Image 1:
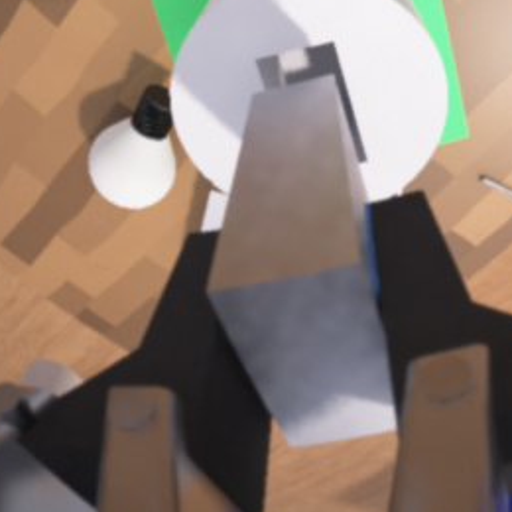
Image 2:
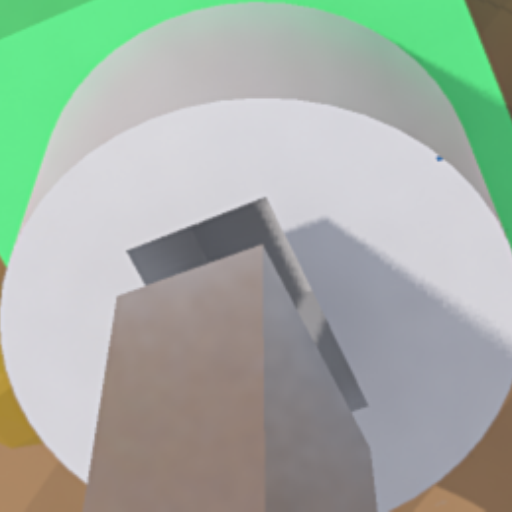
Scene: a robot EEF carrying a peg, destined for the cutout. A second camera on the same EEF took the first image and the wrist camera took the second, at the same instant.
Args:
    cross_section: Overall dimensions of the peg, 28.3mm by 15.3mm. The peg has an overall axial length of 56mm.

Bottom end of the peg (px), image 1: (313, 150)
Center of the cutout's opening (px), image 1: (313, 113)
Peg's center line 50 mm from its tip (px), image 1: (319, 334)
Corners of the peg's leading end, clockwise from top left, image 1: (252, 93), (333, 73), (369, 200), (294, 218)
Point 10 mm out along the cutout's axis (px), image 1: (313, 137)
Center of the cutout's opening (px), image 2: (250, 330)
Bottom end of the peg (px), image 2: (248, 375)
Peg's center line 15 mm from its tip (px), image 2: (247, 492)
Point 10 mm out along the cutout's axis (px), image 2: (251, 388)
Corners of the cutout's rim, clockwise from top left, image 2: (125, 250), (266, 196), (368, 406), (237, 452)
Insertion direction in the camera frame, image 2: [0.00, -0.37, 0.93]
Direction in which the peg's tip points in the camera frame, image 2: [0.01, -0.46, 0.89]
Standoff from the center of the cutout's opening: 10.9 mm
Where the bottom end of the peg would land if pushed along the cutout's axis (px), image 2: (247, 312)
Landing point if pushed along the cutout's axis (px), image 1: (313, 123)
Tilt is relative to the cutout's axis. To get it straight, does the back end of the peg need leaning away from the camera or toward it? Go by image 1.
Away from the camera
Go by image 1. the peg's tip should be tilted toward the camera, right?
yes
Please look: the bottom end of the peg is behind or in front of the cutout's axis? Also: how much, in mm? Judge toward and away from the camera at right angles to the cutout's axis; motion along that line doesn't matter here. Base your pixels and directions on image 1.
Behind, 2.3 mm
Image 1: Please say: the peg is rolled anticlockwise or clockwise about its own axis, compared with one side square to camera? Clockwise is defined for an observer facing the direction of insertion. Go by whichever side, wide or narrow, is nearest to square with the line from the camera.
Anticlockwise
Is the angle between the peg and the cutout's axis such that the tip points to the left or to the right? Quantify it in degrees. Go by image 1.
Left, 1°
